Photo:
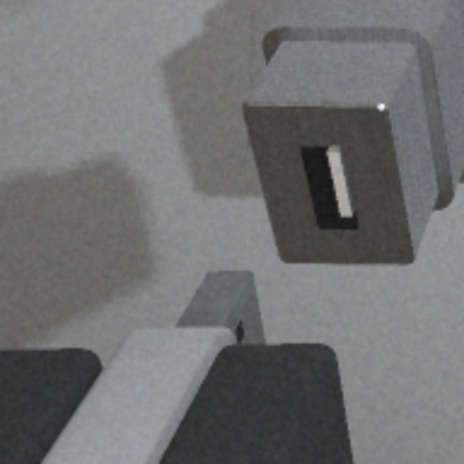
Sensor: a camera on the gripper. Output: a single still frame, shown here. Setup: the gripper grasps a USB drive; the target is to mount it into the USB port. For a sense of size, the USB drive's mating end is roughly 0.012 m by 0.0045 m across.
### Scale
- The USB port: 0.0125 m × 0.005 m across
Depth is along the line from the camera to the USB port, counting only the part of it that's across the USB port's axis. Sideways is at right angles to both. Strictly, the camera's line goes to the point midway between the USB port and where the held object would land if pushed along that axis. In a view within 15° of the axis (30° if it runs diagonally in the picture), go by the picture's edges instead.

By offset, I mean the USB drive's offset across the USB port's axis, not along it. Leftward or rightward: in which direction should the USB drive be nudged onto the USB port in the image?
Rightward
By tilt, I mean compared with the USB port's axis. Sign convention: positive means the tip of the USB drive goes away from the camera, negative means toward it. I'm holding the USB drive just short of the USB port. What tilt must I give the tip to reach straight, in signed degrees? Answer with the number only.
-8
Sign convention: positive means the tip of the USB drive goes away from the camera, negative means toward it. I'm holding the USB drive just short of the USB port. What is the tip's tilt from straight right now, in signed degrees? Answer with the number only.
8
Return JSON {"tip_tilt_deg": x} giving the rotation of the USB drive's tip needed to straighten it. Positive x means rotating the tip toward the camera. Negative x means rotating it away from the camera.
{"tip_tilt_deg": 8}
